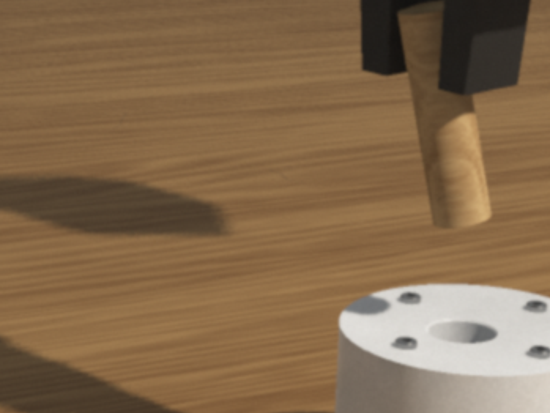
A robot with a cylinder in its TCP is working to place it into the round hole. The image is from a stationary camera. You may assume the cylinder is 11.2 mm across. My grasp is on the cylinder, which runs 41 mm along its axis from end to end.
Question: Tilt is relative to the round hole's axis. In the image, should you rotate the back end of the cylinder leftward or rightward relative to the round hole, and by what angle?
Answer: Rightward, 13°
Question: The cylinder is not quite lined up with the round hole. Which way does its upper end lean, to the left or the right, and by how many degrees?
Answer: To the left, 13°
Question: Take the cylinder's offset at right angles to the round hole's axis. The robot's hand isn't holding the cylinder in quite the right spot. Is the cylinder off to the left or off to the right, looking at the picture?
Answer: It's off to the left.
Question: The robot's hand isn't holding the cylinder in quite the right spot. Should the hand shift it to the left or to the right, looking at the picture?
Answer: It should shift it to the right.
